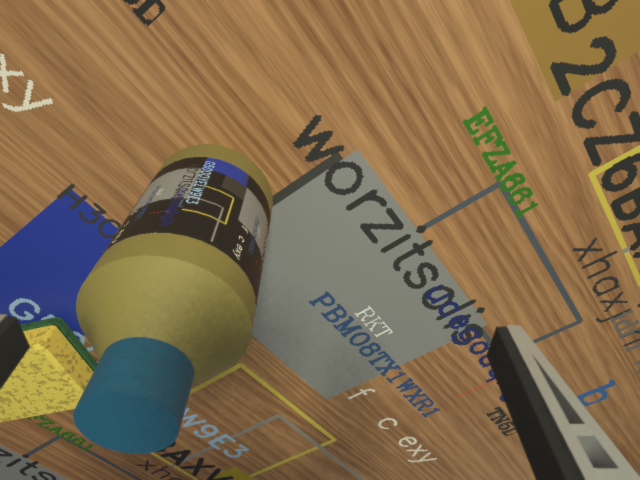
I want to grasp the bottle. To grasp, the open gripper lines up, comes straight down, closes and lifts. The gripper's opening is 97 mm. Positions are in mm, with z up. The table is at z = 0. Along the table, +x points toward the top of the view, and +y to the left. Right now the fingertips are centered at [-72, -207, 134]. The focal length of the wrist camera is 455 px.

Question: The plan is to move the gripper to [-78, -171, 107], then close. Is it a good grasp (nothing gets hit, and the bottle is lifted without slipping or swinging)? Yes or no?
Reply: No
